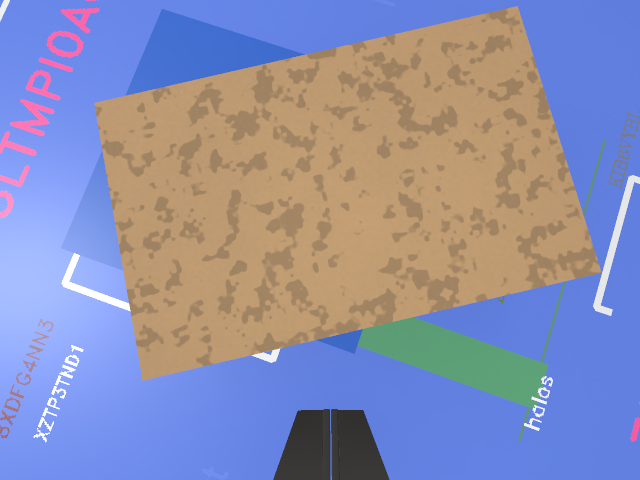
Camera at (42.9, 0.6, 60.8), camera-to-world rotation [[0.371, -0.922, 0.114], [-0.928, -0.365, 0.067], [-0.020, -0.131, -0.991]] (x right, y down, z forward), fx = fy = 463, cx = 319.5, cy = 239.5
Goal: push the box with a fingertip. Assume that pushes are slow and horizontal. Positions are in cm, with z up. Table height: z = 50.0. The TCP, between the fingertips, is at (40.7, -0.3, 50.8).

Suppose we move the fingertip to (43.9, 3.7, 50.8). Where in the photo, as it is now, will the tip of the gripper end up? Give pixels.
(214, 206)

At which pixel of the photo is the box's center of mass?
(336, 207)

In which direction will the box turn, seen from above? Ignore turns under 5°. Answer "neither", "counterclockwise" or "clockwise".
clockwise
